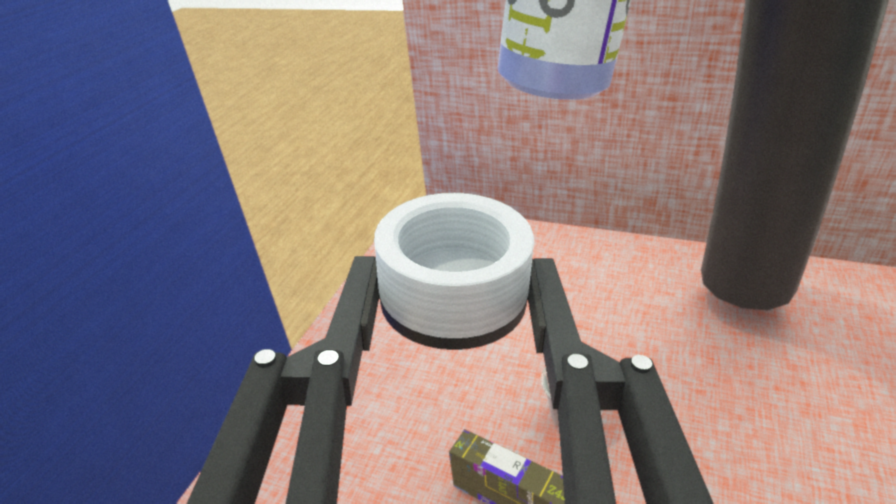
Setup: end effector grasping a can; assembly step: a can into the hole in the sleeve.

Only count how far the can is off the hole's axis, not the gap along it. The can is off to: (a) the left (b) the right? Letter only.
b
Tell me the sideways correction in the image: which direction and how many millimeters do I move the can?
Left, 23 mm
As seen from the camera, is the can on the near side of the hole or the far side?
near
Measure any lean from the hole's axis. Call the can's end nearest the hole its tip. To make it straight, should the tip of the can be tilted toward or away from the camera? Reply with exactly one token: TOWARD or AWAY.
AWAY
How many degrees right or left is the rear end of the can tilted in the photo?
4° right.
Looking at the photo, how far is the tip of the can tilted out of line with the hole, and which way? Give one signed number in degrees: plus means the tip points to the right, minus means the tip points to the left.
-4°
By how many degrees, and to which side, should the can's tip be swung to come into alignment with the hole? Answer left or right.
4 degrees, right
